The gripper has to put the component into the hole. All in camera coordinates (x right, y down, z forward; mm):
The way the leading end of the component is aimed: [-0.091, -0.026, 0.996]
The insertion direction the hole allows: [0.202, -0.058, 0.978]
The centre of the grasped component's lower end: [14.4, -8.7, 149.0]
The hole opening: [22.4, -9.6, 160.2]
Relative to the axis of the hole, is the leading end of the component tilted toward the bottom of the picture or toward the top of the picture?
Down
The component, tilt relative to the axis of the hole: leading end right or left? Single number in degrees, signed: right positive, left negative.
-17
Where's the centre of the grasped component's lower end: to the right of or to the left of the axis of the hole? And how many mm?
Left, 5.5 mm
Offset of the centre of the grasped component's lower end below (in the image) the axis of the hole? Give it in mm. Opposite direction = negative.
0.2
